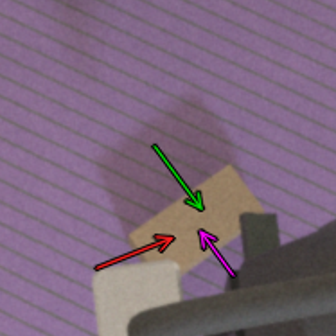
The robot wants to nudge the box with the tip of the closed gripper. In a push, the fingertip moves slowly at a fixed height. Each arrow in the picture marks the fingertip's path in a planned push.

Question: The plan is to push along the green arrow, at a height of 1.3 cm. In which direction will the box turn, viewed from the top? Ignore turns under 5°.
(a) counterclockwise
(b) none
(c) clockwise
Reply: c
